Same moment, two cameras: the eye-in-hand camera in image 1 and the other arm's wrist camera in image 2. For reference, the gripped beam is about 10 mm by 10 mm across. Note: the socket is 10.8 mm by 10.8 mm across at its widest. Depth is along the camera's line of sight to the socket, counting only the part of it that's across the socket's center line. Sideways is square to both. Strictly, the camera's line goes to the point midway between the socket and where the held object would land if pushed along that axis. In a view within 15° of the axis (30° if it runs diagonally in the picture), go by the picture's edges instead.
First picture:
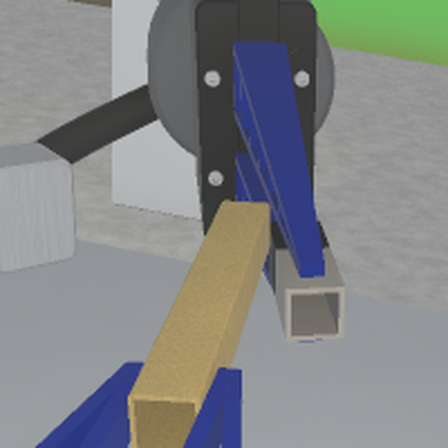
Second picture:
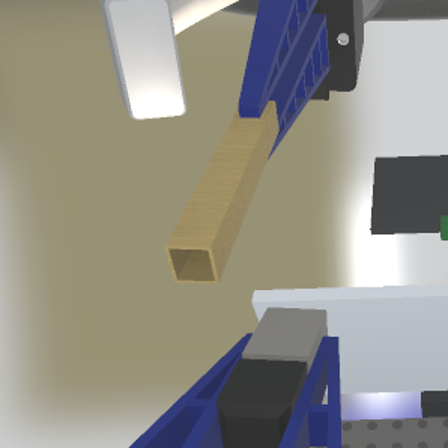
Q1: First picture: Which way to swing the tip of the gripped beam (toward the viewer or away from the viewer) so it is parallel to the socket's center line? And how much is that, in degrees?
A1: 5° toward
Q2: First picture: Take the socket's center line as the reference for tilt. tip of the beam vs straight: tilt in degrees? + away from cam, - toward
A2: +5°
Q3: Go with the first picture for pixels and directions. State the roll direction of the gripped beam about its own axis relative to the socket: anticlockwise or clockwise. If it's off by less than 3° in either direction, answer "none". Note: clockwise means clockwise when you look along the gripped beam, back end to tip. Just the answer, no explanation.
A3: none
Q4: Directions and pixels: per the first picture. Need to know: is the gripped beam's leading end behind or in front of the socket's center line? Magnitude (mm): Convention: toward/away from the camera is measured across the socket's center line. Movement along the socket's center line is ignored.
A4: 25.7 mm in front
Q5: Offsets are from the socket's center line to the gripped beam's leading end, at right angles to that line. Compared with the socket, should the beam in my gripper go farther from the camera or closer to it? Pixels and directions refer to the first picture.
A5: It should go farther from the camera.
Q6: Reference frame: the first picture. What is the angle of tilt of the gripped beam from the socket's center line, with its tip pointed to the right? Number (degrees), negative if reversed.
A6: 12
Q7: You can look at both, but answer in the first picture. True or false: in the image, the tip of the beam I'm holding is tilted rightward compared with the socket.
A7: True
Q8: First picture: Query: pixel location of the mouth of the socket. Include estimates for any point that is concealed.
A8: (315, 314)
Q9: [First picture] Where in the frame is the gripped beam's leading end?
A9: (246, 224)
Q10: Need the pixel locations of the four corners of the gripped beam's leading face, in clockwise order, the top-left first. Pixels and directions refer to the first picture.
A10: (221, 200), (269, 203), (270, 248), (222, 245)
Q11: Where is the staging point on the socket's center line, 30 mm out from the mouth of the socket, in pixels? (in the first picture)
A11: (337, 385)
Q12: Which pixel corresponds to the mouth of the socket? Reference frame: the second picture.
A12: (299, 334)
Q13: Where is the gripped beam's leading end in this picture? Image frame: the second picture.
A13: (192, 265)
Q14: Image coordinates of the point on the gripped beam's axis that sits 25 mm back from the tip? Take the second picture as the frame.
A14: (219, 206)
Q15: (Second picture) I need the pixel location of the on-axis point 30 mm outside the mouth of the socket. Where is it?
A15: (321, 281)
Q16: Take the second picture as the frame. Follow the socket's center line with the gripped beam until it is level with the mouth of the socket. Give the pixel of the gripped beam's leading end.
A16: (190, 267)
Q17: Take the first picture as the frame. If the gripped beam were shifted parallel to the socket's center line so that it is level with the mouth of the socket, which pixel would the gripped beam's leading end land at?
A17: (245, 222)
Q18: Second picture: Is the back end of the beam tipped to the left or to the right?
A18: left
